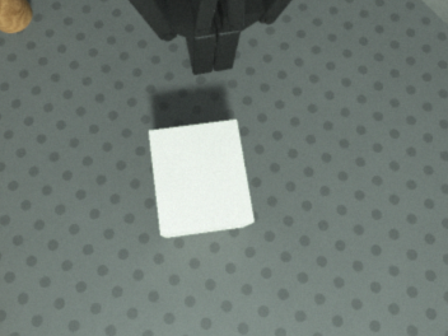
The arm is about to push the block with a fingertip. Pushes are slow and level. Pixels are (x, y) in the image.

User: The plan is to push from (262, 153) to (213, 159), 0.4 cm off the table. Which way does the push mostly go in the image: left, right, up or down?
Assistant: left

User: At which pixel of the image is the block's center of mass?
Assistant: (199, 182)

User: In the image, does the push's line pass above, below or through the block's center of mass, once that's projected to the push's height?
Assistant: Above it

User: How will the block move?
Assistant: It slides, and turns counterclockwise by about 15° (seen from above).
